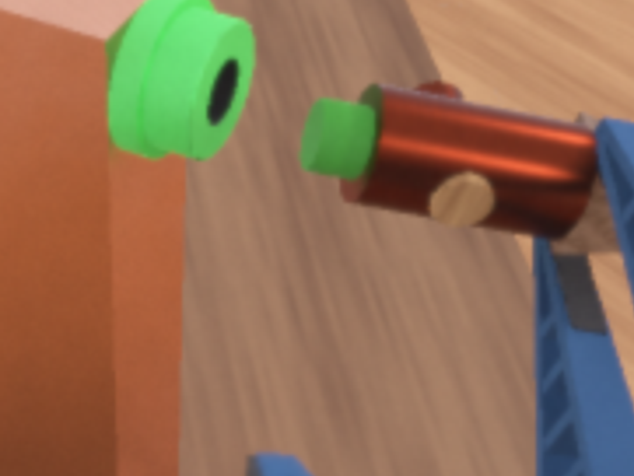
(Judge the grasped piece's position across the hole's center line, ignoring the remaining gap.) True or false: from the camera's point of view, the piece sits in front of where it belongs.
True

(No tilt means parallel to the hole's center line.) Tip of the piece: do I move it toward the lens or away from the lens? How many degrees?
Away from the lens, 32°

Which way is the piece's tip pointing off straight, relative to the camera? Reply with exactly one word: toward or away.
toward

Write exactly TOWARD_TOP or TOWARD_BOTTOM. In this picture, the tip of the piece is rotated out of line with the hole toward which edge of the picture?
TOWARD_BOTTOM

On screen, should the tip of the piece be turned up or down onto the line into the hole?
up

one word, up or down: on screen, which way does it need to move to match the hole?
up

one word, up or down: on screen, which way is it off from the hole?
down
